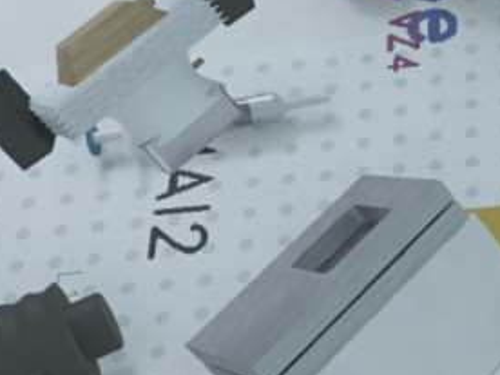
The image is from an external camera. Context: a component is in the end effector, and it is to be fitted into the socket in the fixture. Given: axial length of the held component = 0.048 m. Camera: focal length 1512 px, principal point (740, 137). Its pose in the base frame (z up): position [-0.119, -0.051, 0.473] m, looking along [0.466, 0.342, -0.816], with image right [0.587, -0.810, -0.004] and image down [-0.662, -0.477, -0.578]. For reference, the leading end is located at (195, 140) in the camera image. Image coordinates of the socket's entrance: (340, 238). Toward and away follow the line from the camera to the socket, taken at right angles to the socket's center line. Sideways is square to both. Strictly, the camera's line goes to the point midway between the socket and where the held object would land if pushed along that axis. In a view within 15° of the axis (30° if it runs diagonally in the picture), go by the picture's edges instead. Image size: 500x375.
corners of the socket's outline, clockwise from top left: (288, 266), (353, 204), (393, 208), (326, 274)
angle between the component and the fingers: 0°
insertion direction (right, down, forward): [0.51, 0.75, 0.43]
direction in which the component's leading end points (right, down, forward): [0.51, 0.75, 0.43]
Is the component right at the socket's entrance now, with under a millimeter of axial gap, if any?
no
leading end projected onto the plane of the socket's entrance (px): (310, 271)
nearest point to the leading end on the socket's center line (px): (228, 108)
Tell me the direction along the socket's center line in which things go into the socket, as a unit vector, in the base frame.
[0.00, -0.62, -0.78]
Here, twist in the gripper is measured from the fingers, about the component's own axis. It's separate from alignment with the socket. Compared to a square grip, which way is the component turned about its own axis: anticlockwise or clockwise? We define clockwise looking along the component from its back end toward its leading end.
anticlockwise
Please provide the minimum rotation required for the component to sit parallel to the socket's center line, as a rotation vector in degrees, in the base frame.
[0, 0, 0]
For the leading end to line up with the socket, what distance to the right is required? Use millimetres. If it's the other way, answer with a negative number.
14.6
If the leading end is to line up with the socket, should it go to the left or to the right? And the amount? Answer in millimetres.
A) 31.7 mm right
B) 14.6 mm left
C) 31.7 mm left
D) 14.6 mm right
D
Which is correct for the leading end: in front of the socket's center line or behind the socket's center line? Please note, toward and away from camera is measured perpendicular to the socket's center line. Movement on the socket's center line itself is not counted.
in front
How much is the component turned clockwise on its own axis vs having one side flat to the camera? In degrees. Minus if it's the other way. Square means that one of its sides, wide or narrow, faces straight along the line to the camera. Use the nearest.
-9
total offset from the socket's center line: 16.3 mm
